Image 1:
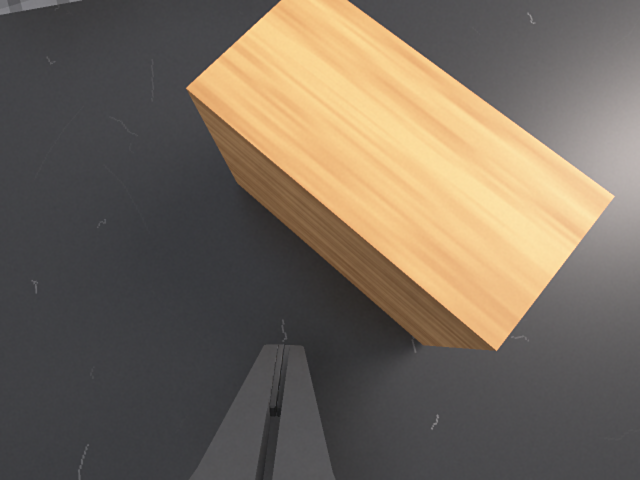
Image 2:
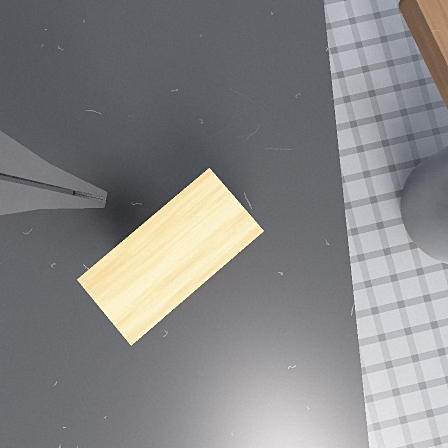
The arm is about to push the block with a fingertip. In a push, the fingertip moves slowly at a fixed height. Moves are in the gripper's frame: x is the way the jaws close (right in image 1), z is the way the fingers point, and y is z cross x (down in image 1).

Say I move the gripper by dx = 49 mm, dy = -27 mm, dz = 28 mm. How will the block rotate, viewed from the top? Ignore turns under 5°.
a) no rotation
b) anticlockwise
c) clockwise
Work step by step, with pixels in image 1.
The push goes from (284, 349) to (455, 220).
In image 1, it goes mostly right.
The center of mass is at (375, 187). Projected to the push's height, it's at (381, 172).
The push's line passes below the center of mass.
Pushing right, below the center of mass, turns it counterclockwise.
Answer: b
